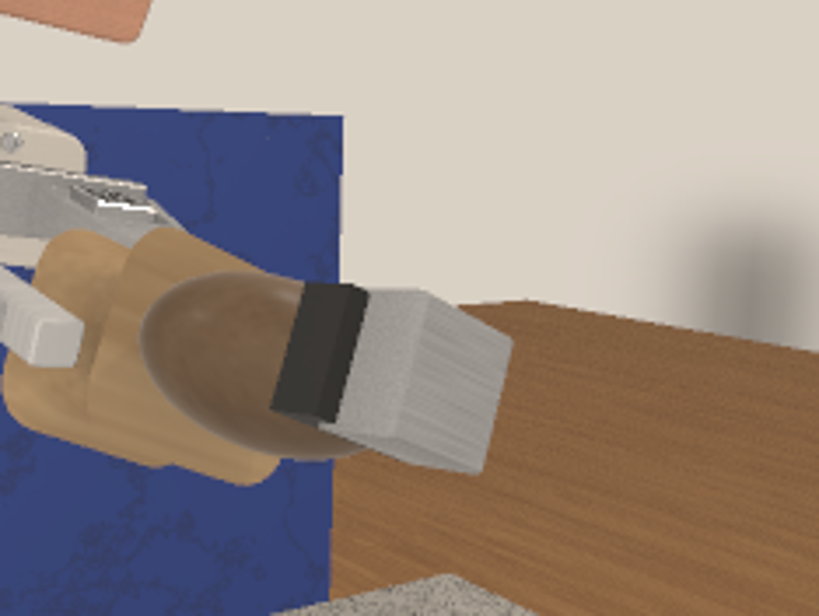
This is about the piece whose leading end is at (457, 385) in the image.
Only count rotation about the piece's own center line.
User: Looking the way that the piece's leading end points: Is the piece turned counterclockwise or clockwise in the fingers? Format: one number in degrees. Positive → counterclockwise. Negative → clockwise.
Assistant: 15.6
